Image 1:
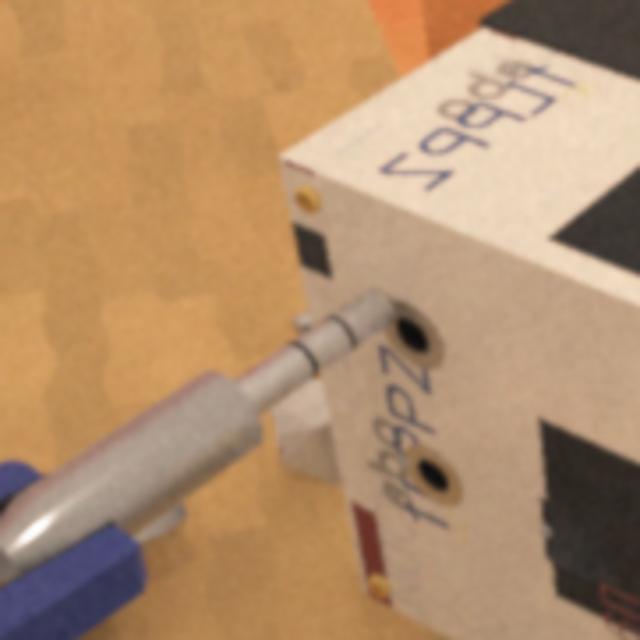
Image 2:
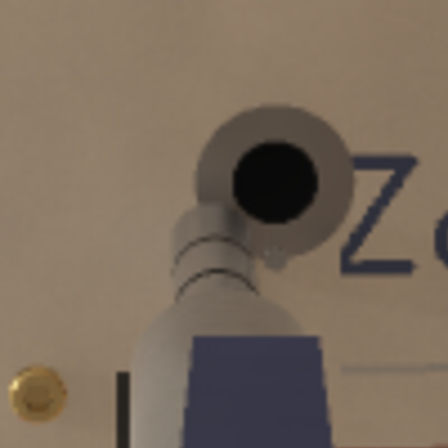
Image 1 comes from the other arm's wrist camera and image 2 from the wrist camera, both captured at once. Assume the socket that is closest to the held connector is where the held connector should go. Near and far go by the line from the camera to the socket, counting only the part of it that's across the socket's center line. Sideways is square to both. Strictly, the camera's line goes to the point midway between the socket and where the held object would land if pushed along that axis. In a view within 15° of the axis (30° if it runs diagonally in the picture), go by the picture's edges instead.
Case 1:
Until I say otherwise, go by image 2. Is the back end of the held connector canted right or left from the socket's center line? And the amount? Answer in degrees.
left, 1°
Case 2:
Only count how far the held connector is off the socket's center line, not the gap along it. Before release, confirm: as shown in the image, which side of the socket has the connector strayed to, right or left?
Left
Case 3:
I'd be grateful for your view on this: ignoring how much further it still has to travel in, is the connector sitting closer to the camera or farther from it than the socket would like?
farther
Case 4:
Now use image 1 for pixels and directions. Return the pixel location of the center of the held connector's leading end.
[383, 303]
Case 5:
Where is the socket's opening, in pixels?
[412, 335]
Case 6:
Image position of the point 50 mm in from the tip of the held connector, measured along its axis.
[112, 491]
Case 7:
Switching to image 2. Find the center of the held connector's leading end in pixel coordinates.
[210, 237]
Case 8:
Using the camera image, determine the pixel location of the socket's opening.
[275, 182]
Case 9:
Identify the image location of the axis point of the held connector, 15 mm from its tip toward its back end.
[217, 302]
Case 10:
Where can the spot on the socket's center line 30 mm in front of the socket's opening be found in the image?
[306, 301]
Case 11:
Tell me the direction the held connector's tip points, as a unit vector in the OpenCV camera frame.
[-0.01, -0.23, 0.97]
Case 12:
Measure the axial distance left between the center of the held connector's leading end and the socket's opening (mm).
1.0 mm
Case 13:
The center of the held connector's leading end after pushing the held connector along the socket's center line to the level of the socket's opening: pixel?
[210, 233]
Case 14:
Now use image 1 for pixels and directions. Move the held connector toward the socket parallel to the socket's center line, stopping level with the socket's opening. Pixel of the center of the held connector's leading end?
[388, 300]
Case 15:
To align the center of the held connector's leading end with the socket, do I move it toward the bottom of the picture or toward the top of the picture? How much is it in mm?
down, 6.6 mm
